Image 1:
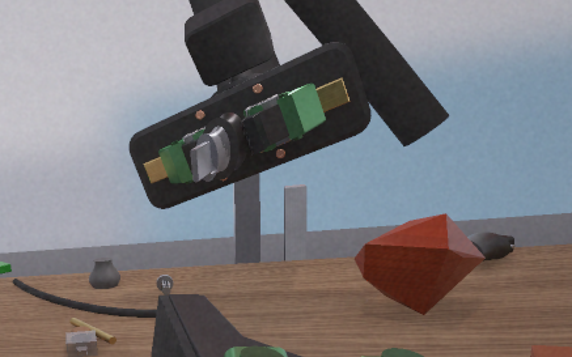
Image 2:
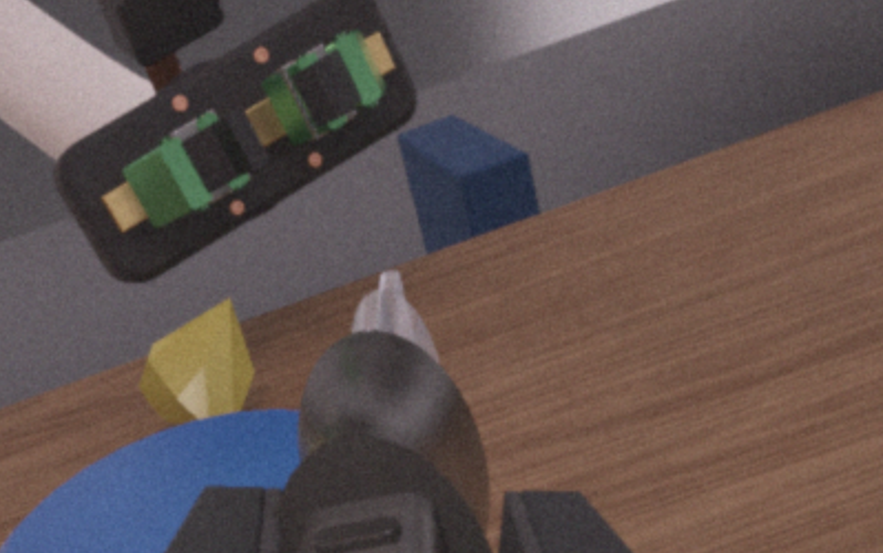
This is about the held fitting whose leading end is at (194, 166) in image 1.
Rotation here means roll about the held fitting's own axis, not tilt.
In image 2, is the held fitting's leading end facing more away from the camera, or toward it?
away
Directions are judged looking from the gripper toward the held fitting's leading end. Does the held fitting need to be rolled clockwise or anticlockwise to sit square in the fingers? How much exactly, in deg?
16° clockwise
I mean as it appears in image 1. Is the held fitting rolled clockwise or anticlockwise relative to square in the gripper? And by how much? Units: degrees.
16° clockwise
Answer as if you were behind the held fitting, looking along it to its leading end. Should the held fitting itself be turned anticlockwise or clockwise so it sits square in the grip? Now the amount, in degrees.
16° clockwise
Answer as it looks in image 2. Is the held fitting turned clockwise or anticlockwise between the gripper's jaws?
anticlockwise
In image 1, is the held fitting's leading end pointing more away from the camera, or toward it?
toward
